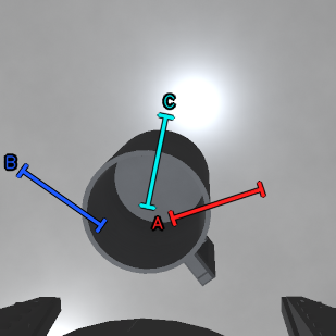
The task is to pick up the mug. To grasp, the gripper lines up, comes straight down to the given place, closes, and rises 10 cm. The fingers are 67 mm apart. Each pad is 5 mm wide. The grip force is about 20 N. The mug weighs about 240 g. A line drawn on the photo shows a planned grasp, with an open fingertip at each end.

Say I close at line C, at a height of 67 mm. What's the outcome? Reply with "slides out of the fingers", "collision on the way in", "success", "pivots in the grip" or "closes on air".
success
